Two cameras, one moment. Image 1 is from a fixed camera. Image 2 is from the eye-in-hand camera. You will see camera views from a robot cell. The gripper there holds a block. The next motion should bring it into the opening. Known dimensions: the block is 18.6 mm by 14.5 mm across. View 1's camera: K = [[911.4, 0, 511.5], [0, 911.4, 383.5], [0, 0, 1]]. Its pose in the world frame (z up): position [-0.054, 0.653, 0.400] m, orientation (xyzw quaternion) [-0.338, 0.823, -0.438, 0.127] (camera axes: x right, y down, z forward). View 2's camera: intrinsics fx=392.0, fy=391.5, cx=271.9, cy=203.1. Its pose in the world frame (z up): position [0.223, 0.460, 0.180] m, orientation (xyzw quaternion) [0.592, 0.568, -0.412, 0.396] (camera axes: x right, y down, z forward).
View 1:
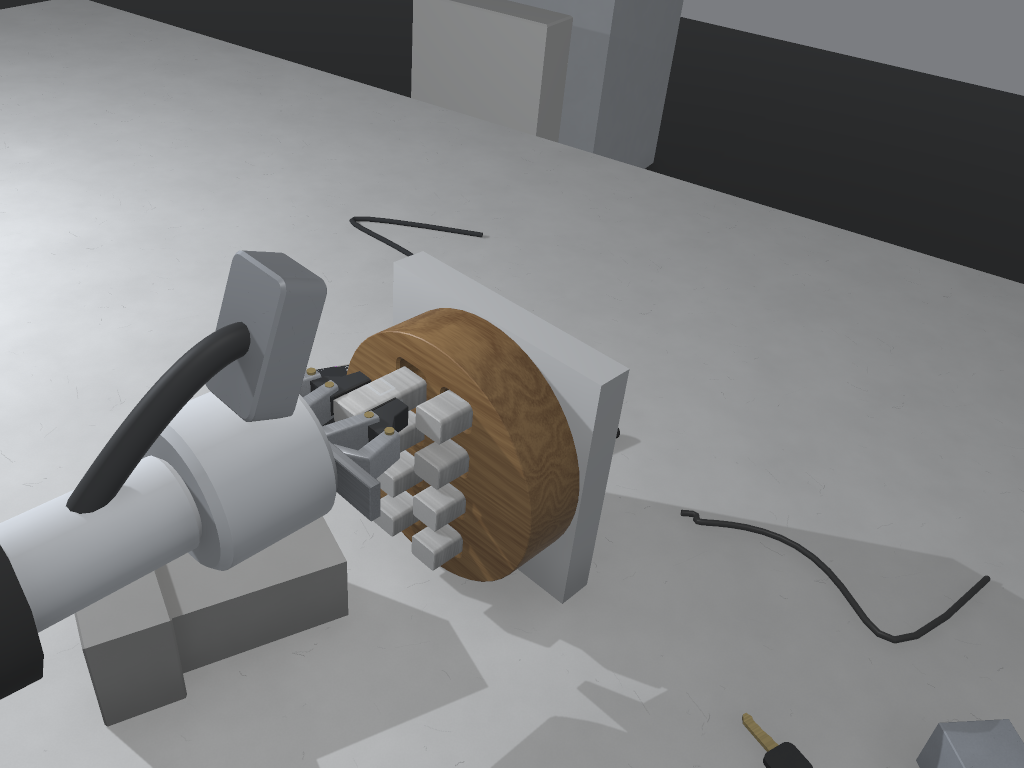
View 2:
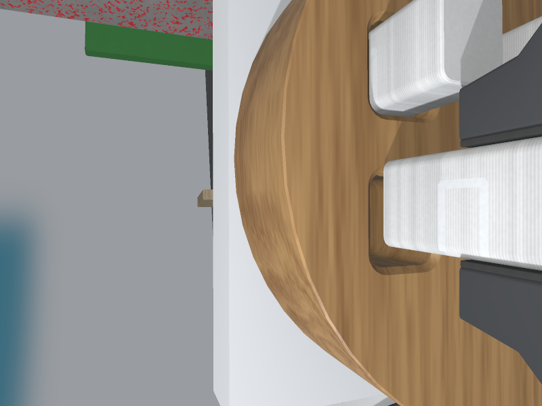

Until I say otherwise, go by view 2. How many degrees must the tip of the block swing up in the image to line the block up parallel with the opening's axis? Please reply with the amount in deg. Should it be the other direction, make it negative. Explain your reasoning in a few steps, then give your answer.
Tip at (409, 203)
20 mm back along its center line: (488, 203)
If it were straight, that would be at (487, 202)
The difference has a component of 1.2 px down in the image
At about 5.77 px/mm, that's 1.2 / 5.77 = 0.2 mm
Its back end leans asin(0.2 / 20) = 1° that way, so its tip points up in the image
Answer: -1
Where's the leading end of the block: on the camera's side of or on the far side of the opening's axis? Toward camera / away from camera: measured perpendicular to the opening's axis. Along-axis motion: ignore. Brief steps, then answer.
View 2: tip at (409, 203), opening at (406, 219)
View 1: tip at (415, 384), opening at (410, 379)
Let g be the gap along the axis, d the offset away from view 2's camera, and s the offset downward in view 2
s ≈ -3.6 mm
In view 2 it looks 0.6 mm out along the axis: 0.63 g + 0.78 d + 0.02 s = 0.6
In view 1 it looks 3.1 mm across the axis (down is positive): 0.7 d - 0.71 s = 3.1
Solving: g = 0.1 mm, d = 0.8 mm
Answer: Far side
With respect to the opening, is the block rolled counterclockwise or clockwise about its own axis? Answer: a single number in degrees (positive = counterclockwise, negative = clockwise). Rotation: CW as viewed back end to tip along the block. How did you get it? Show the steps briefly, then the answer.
Across its tip, its midline runs from (409, 243) to (409, 163)
Matched to the opening, that would run from (409, 243) to (409, 163)
So it's rolled about 0°
Answer: 0
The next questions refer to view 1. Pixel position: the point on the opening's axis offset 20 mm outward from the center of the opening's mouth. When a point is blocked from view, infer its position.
(380, 394)
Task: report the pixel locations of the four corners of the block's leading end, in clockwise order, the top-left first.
(403, 365), (426, 381), (426, 402), (403, 386)
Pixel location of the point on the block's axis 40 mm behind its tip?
(352, 415)
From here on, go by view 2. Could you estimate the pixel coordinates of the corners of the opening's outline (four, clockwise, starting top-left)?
(373, 171), (435, 174), (436, 265), (374, 269)
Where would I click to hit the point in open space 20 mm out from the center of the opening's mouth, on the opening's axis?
(483, 223)
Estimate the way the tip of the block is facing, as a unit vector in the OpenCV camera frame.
[-0.36, 0.00, 0.93]
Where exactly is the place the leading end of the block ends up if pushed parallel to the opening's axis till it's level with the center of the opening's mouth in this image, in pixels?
(408, 203)
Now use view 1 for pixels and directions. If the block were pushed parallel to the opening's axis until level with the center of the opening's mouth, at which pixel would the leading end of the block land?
(415, 384)
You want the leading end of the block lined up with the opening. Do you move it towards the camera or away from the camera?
Away
